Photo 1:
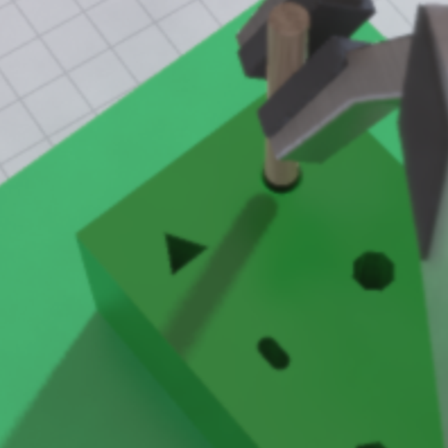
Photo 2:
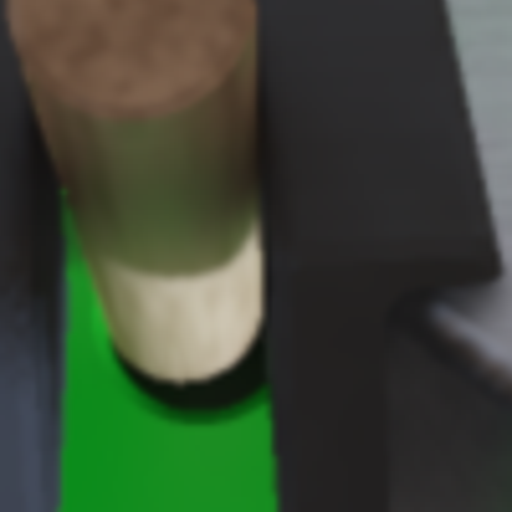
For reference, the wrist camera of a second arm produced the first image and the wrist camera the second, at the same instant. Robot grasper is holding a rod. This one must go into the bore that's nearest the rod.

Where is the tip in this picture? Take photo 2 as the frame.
(182, 302)
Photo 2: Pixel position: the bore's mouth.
(200, 317)
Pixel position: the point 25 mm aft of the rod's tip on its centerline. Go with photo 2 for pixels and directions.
(166, 207)
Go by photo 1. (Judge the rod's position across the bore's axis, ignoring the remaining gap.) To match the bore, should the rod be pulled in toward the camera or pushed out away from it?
Pushed out
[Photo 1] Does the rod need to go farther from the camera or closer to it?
Farther from the camera, by 0.7 mm.
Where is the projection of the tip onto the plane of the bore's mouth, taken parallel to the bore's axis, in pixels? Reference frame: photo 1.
(281, 178)
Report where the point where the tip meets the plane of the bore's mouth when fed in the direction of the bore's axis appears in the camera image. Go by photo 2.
(184, 313)
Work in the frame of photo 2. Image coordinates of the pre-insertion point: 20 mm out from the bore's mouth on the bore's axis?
(190, 248)
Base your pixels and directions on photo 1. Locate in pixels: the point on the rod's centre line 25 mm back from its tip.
(284, 115)
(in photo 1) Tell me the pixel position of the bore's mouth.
(280, 175)
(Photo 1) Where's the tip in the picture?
(281, 170)
